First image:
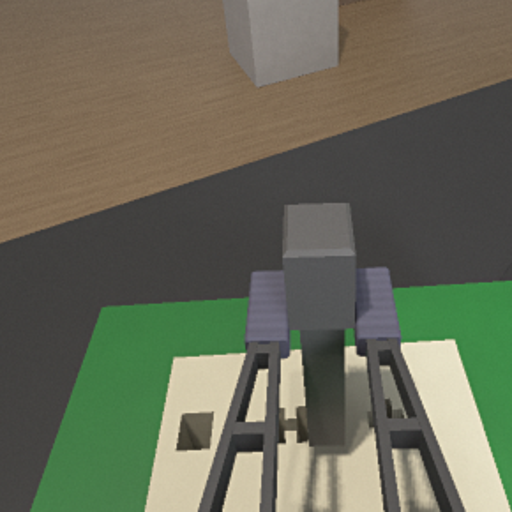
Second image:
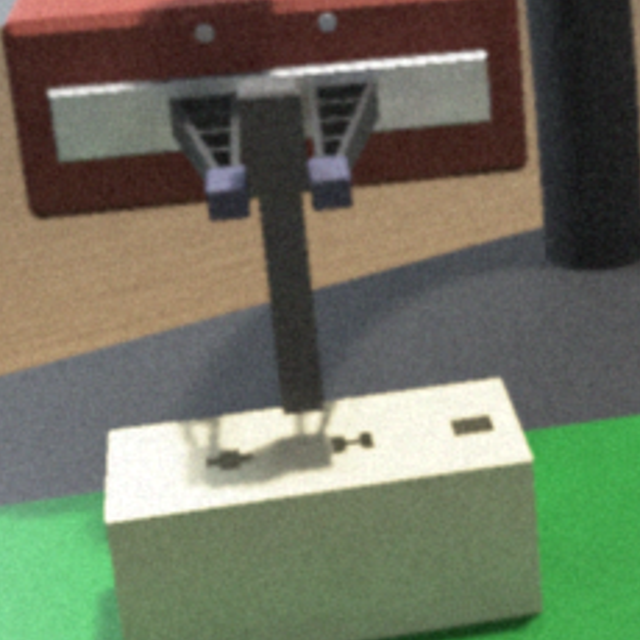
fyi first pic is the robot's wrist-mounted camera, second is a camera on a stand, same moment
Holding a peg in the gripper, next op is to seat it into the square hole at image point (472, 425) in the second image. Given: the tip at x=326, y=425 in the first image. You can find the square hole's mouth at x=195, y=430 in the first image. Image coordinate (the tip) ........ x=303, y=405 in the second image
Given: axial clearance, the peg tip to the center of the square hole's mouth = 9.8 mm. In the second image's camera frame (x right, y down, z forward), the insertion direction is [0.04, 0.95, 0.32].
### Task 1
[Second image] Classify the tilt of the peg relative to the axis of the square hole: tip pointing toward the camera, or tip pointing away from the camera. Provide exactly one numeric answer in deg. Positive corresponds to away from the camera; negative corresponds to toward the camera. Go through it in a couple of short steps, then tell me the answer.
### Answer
If it were straight, the peg would be seen about 66° from end-on
It's seen about 66° from end-on
Its tail end leans 66 - 66 = 0°
Answer: 0

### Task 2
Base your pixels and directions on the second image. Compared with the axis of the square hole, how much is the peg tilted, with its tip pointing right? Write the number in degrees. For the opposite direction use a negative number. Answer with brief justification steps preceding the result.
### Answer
Tip at x=303, y=405
50 mm back along its center line: x=283, y=221
If it were straight, that would be at x=283, y=221
The difference has a component of 0.0 px right
At about 4.1 px/mm, that's 0.0 / 4.1 = 0.0 mm
Its tail end leans asin(0.0 / 50) = 0° that way
Answer: 0

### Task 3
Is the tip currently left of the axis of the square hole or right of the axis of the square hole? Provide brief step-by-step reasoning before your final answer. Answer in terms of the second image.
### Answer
Tip at x=303, y=405, square hole at x=472, y=425
Gap along the axis ≈ 9.8 mm
Pushed straight in, it lands at x=307, y=439
Its miss has a component of 165.6 px left
Scale that way ≈ 3.9 px/mm
Offset = 165.6 / 3.9 = 42.5 mm
Answer: Left

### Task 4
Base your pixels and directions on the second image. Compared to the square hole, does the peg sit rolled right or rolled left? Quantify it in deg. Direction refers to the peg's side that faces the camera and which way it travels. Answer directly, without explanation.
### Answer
Left, 2°

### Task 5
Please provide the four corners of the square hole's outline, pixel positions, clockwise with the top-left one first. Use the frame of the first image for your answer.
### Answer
x=181, y=413, x=214, y=411, x=210, y=449, x=175, y=451

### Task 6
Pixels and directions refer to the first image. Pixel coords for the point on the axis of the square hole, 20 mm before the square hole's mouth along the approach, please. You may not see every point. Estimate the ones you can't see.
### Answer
x=184, y=398

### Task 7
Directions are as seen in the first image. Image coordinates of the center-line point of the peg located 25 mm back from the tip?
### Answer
x=324, y=380

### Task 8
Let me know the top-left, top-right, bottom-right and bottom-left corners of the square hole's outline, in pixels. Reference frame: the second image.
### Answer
x=448, y=419, x=489, y=413, x=496, y=431, x=454, y=437

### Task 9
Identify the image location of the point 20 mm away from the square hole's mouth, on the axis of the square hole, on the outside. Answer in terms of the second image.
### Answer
x=466, y=354

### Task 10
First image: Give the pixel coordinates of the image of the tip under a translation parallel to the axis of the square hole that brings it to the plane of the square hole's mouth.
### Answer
x=326, y=441
